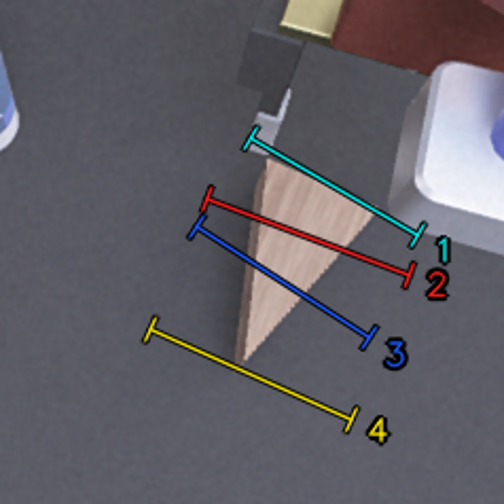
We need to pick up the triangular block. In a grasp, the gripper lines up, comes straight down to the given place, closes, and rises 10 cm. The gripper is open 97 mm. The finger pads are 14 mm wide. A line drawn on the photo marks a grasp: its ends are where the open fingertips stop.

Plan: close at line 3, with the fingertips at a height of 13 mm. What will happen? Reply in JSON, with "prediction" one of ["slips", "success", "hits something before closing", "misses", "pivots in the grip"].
{"prediction": "success"}
